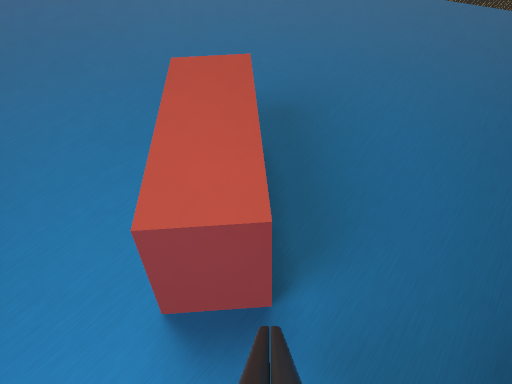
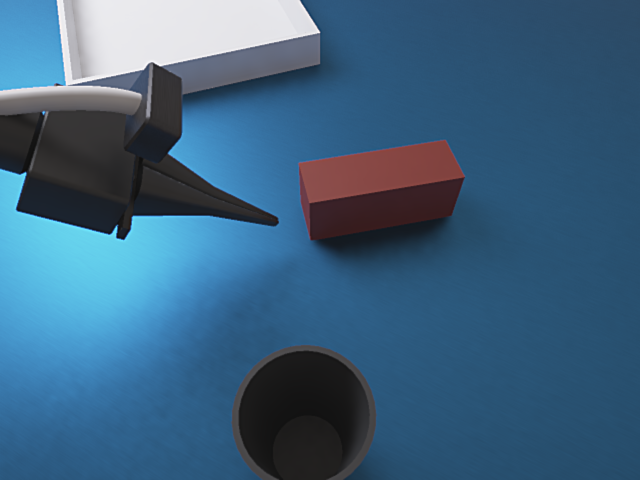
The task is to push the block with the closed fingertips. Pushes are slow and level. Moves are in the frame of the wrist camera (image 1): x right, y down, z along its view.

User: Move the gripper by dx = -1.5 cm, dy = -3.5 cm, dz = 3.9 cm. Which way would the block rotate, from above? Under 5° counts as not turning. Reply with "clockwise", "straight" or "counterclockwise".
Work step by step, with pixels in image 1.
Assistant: The push goes from [269, 333] to [229, 214].
In image 1, it goes mostly up.
The center of mass is at [213, 162]. Projected to the push's height, it's at [212, 155].
The push's line passes through the center of mass.
Pushing up, through the center of mass, slides it with almost no turn.
Answer: straight

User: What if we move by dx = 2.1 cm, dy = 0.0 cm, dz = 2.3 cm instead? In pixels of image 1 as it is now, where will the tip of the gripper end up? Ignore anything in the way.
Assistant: [323, 310]

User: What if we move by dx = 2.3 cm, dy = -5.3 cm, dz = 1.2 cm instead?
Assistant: [336, 168]
